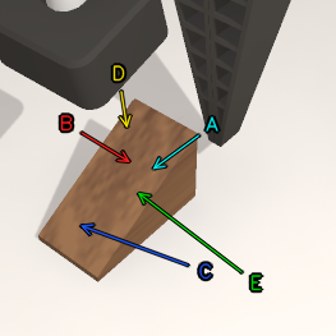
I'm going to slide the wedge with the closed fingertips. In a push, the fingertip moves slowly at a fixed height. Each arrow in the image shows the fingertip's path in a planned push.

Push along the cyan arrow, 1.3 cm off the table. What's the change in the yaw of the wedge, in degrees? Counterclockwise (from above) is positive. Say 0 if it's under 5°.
0

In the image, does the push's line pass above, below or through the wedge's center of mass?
Through it

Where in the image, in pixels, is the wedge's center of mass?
(132, 185)

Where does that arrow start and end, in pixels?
From (198, 135) to (154, 168)
